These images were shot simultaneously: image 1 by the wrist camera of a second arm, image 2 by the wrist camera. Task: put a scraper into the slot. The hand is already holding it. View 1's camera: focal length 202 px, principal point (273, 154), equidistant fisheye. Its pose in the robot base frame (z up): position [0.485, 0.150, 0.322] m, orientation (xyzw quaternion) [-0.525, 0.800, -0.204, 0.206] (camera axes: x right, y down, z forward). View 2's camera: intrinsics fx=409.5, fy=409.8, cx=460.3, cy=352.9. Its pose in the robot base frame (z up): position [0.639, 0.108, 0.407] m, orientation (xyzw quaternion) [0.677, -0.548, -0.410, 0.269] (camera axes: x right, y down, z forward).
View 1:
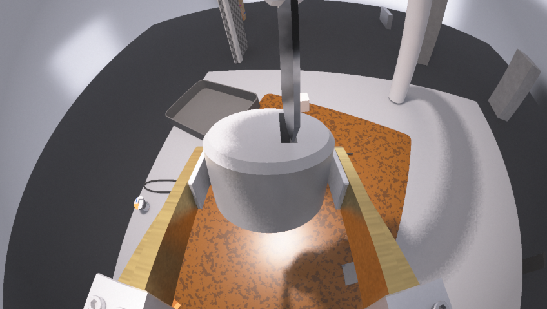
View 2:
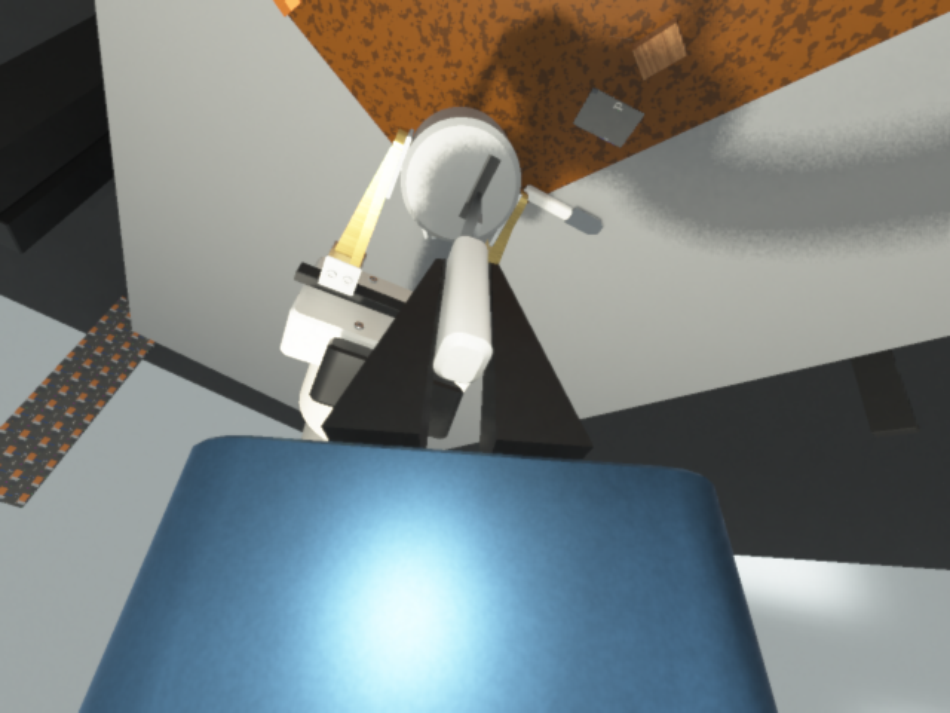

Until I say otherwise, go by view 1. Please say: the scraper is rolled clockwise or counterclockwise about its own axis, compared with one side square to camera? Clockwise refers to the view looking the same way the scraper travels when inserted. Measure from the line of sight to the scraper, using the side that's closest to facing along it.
counterclockwise
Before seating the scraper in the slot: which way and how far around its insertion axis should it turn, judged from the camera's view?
clockwise 6°
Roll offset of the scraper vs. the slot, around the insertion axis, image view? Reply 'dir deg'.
ccw 6
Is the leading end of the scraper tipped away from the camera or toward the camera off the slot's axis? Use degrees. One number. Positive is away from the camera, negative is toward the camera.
+1
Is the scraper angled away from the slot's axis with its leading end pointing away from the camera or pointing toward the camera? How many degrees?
away, 1°
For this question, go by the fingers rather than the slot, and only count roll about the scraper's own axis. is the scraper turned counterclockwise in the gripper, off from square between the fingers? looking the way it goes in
no
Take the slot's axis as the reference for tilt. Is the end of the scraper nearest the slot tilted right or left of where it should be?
right
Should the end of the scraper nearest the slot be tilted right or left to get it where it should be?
left
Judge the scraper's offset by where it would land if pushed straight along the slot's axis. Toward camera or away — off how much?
10 mm toward the camera.
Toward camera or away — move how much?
10 mm away from the camera.
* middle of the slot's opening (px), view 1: (286, 125)
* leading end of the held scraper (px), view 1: (290, 133)
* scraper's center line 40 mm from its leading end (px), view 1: (285, 6)
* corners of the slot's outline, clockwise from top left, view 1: (278, 113), (291, 113), (297, 142), (280, 142)
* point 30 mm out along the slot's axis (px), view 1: (288, 44)
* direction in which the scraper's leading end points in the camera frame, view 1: [0.05, 0.83, 0.55]
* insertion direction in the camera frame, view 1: [0.00, 0.84, 0.54]
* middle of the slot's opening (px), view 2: (479, 189)
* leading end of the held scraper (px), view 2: (469, 213)
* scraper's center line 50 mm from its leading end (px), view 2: (466, 266)
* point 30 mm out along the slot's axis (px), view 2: (484, 215)
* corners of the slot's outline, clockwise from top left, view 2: (489, 153), (501, 160), (470, 221), (458, 216)
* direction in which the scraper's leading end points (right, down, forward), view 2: [0.03, -0.61, 0.79]
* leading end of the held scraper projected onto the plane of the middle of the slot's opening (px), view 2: (468, 212)
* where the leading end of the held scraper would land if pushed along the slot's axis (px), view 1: (289, 137)
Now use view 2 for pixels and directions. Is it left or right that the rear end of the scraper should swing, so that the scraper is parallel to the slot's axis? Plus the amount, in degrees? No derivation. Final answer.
right, 3°
